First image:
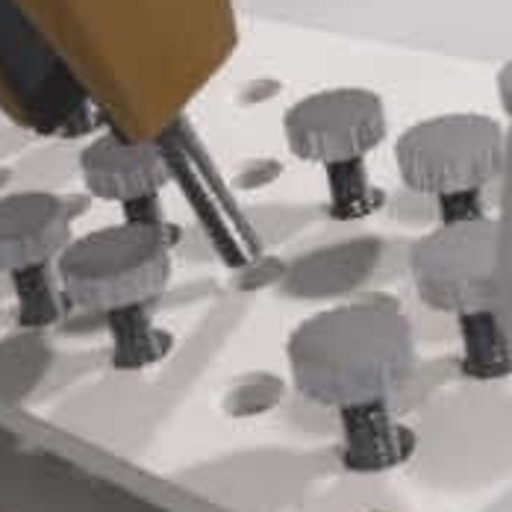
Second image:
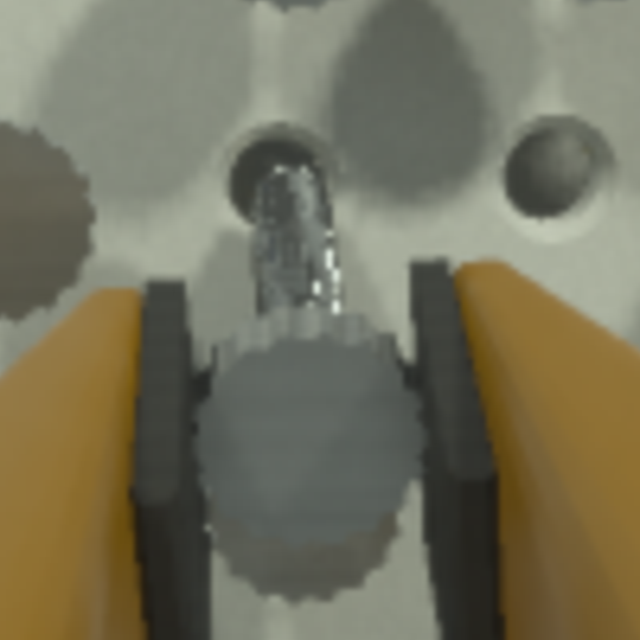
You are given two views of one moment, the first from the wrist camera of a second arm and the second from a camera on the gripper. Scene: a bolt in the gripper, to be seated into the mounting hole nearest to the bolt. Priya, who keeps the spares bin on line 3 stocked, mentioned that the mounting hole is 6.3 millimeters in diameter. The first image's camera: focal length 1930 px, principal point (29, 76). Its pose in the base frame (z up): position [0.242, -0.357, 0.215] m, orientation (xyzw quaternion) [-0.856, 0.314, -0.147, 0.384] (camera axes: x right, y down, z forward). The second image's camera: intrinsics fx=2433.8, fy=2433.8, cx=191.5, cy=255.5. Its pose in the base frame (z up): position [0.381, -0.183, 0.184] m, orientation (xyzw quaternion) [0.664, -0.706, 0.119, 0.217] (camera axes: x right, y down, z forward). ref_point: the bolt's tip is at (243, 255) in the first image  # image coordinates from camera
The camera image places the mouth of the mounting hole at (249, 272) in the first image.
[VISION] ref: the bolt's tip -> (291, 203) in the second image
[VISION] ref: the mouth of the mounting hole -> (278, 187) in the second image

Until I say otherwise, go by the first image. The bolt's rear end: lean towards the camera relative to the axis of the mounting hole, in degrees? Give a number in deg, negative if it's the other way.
5
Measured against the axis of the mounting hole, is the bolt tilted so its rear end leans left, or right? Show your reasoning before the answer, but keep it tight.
Leading end at (243, 255)
10 mm back along its center line: (205, 190)
If it were straight, that would be at (224, 180)
The difference has a component of 21.0 px left
At about 8.86 px/mm, that's 21.0 / 8.86 = 2.4 mm
Its rear end leans asin(2.4 / 10) = 14° that way, so its leading end points right
Answer: left
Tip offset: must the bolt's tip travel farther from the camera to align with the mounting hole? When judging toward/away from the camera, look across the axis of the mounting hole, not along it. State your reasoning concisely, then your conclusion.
Leading end at (243, 255), mounting hole at (249, 272)
Gap along the axis ≈ 2.8 mm
Pushed straight in, it lands at (248, 276)
Its miss has a component of 3.5 px closer to the camera
Scale that way ≈ 4.24 px/mm
Offset = 3.5 / 4.24 = 0.8 mm
Answer: yes
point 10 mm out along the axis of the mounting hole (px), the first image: (231, 197)
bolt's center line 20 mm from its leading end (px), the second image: (301, 334)
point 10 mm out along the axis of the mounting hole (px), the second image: (294, 207)
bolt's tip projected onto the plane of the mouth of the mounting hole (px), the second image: (286, 197)
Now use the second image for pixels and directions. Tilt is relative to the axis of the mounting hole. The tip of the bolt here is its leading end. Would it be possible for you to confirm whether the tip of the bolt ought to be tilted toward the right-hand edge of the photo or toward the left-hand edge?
It ought to be tilted toward the left-hand edge.
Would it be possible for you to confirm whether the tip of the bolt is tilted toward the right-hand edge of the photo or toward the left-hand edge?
It is tilted toward the right-hand edge.
